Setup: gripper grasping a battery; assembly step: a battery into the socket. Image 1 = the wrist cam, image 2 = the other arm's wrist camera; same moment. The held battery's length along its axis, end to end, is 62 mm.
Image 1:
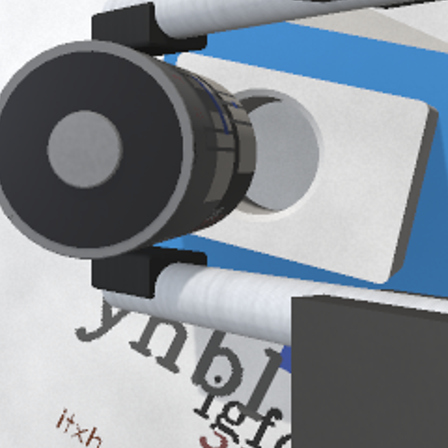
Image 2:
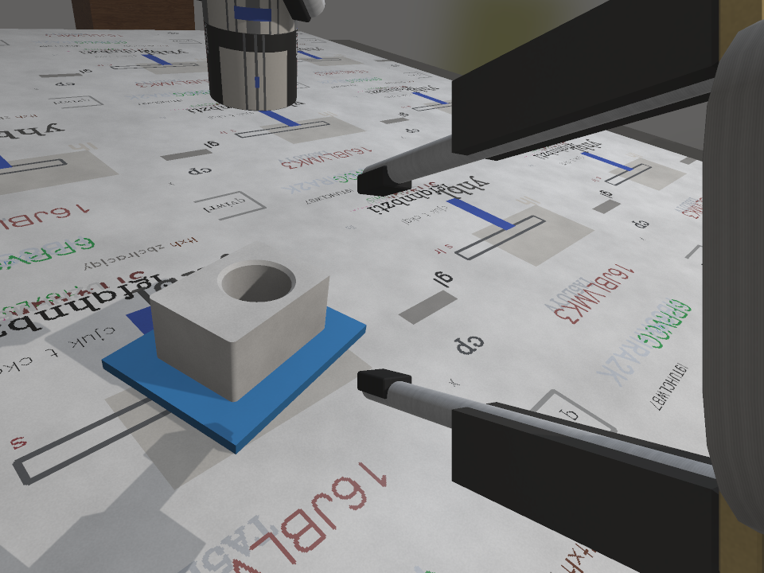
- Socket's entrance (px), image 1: (258, 155)
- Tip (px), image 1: (177, 152)
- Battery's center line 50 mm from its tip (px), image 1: (107, 150)
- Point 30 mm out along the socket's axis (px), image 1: (230, 155)
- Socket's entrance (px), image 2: (257, 279)
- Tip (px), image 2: (254, 96)
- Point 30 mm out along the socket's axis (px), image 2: (257, 225)
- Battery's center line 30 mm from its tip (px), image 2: (251, 11)
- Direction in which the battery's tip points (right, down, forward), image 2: [-0.12, 0.78, 0.61]
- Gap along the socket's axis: 89.0 mm
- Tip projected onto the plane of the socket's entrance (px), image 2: (253, 284)
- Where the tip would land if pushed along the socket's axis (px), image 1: (273, 154)
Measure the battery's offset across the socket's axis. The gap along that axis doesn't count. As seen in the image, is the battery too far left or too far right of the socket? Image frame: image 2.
Too far left
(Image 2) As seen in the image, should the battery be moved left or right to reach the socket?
Right
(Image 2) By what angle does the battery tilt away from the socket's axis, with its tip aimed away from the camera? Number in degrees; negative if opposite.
4.4
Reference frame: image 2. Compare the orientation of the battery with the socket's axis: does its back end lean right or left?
Left
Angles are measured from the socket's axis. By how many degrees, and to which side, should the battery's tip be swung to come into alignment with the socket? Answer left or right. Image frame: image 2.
2.2 degrees, left
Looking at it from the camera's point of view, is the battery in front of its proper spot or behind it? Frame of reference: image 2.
front
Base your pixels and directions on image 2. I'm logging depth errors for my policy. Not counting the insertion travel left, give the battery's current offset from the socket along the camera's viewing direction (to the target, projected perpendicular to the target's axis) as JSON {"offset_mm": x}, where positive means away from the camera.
{"offset_mm": -4.1}
